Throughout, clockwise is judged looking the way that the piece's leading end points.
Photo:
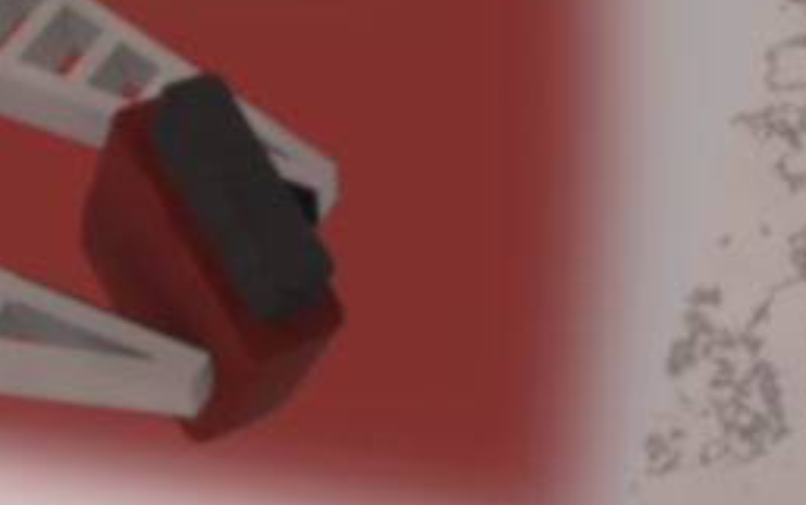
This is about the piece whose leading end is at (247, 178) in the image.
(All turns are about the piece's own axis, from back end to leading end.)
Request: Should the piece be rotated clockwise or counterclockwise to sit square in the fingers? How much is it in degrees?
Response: Clockwise, 31 deg
